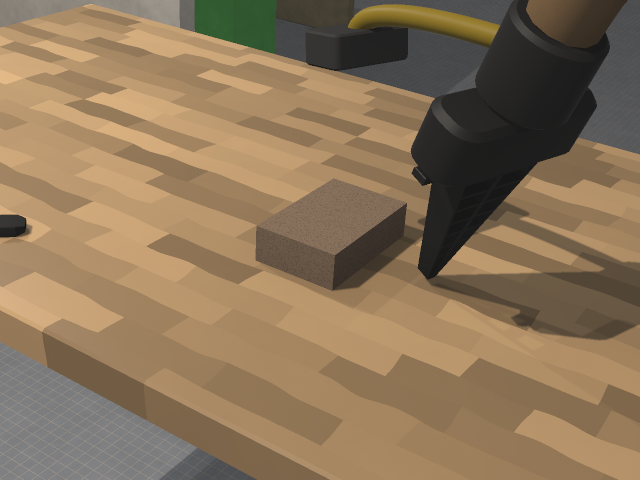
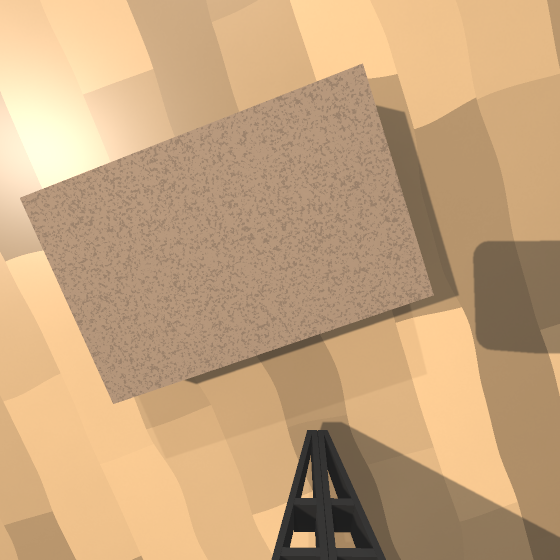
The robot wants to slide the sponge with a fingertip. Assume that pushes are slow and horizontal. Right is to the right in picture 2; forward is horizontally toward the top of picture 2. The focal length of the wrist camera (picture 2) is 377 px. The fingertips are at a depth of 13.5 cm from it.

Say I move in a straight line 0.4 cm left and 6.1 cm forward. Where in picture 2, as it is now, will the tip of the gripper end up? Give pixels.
[309, 271]

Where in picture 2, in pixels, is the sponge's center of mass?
[235, 243]

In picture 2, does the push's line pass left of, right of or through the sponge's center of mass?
Right of it

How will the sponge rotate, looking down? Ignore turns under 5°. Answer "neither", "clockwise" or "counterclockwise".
counterclockwise
